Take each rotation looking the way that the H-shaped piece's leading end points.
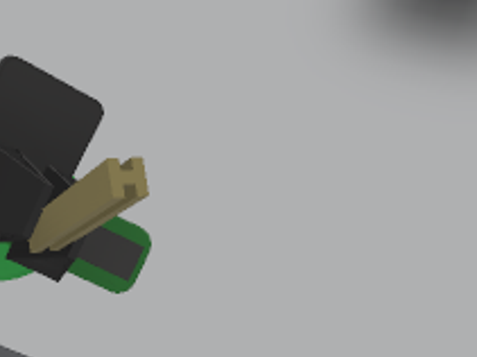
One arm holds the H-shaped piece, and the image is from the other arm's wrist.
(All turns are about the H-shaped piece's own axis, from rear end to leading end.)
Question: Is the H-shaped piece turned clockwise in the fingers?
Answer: yes
